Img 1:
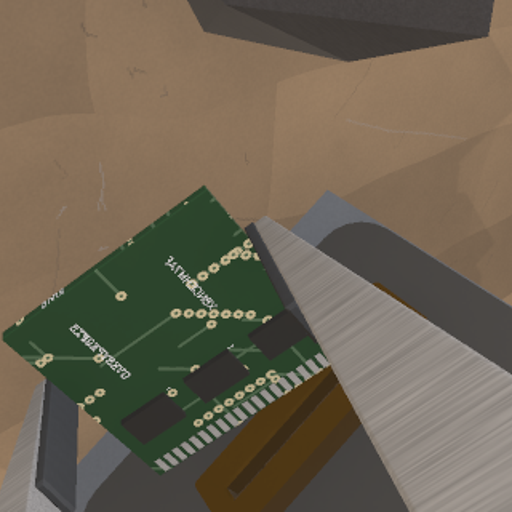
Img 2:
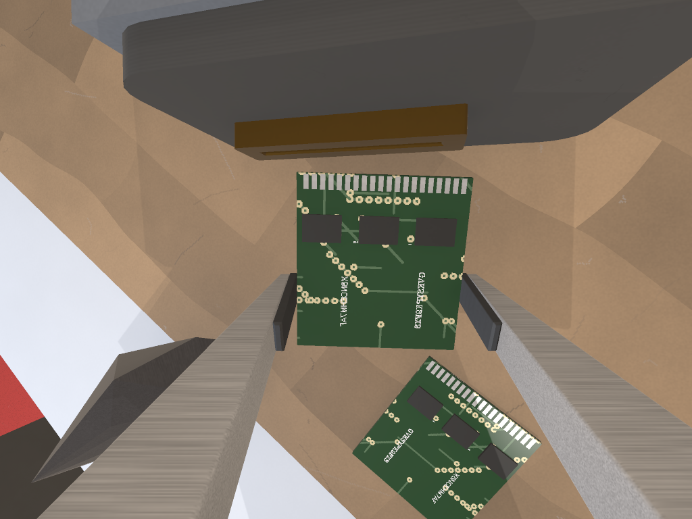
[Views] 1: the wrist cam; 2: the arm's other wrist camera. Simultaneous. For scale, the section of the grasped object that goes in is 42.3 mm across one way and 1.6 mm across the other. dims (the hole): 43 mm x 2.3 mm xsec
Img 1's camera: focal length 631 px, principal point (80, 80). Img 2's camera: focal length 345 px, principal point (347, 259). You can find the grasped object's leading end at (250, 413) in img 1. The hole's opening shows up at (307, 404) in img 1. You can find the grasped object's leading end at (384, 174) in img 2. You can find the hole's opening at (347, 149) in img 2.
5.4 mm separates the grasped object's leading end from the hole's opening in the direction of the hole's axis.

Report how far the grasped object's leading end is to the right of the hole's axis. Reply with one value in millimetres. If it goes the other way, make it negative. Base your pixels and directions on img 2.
+9.0
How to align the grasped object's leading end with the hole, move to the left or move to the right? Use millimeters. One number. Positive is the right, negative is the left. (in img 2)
-9.0
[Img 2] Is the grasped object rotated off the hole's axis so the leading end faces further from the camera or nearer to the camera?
nearer
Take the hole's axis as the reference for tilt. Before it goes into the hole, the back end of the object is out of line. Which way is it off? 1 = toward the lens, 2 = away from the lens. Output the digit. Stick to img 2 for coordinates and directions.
2
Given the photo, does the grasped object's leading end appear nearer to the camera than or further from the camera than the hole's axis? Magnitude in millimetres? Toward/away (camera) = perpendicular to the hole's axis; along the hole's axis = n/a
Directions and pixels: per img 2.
further, 2.1 mm
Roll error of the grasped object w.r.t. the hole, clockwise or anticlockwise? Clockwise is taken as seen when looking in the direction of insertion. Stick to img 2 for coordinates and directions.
clockwise
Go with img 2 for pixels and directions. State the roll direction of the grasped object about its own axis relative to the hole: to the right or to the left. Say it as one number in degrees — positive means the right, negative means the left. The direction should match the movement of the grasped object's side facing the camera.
+14.0
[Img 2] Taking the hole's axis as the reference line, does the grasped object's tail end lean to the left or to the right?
left
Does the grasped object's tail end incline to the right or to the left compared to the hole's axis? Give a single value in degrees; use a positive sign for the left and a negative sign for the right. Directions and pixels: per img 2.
+1.6
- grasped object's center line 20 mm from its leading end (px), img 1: (189, 352)
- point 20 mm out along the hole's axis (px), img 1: (257, 362)
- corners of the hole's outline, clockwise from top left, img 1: (379, 314), (389, 322), (233, 498), (225, 487)
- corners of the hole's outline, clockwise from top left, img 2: (261, 152), (441, 142), (441, 145), (266, 155)
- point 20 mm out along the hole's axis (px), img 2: (346, 234)
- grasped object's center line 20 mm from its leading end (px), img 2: (380, 255)
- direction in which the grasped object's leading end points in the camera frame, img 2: [0.03, -0.97, -0.24]
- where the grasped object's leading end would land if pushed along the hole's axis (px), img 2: (385, 151)
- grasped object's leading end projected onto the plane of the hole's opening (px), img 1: (263, 423)
